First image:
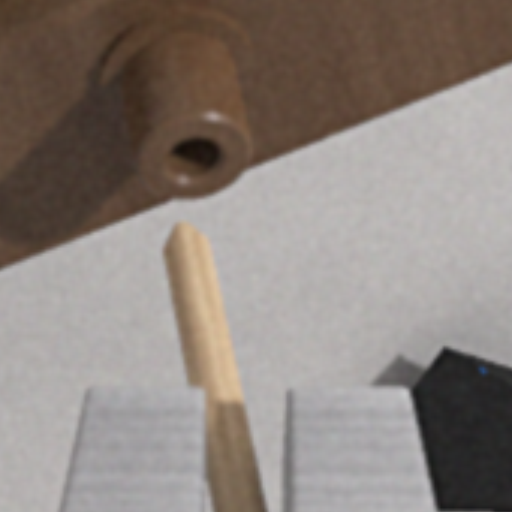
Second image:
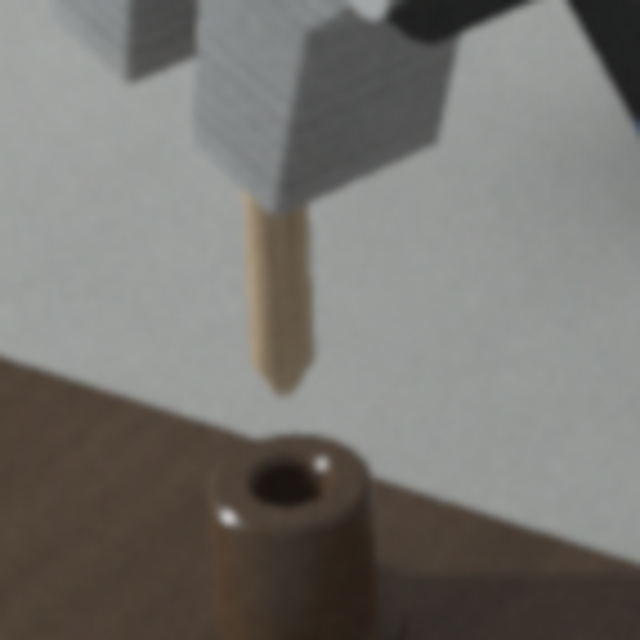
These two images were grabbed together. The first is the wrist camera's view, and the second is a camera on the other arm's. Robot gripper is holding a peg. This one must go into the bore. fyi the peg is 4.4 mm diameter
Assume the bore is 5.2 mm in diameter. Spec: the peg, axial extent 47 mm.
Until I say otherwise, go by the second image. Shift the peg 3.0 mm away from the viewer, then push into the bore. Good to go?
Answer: Yes. It's already straight, so go ahead.
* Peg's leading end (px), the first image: (181, 226)
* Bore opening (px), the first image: (194, 161)
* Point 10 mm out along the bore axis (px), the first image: (209, 238)
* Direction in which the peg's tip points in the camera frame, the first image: [-0.11, -0.86, 0.50]
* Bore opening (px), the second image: (289, 479)
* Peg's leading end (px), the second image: (284, 390)
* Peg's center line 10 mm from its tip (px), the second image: (278, 263)
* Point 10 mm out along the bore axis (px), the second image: (282, 360)
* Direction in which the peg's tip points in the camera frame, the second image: [0.00, 0.93, 0.38]
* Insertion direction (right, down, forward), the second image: [0.01, 0.91, 0.41]
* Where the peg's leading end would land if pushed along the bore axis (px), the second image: (290, 506)
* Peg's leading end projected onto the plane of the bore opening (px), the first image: (167, 151)
